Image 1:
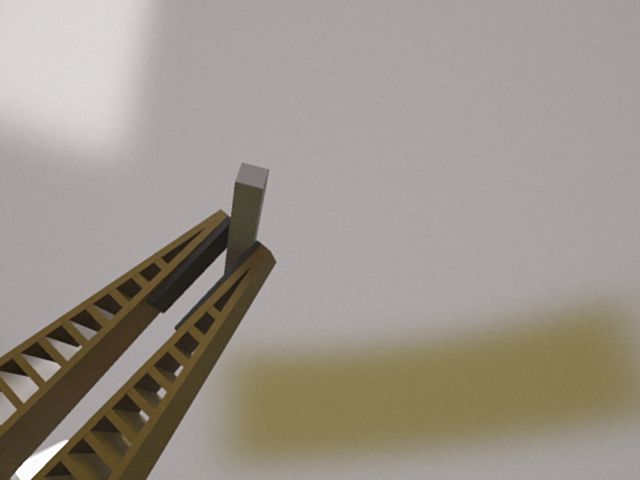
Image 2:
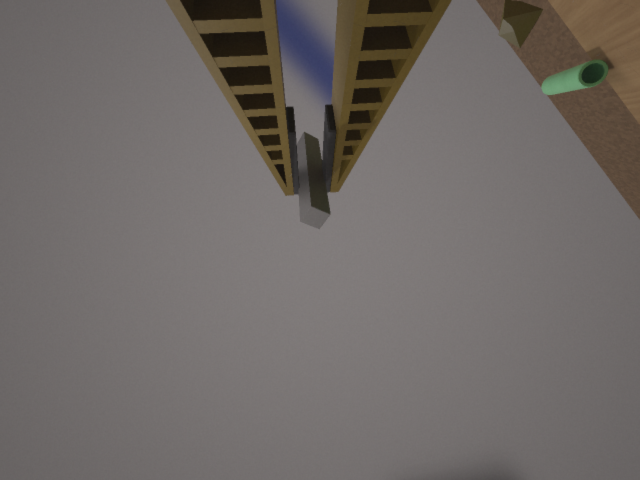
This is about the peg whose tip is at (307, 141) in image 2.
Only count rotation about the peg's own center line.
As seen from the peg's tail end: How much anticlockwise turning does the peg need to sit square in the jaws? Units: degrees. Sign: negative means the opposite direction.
32
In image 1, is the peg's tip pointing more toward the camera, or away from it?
Toward
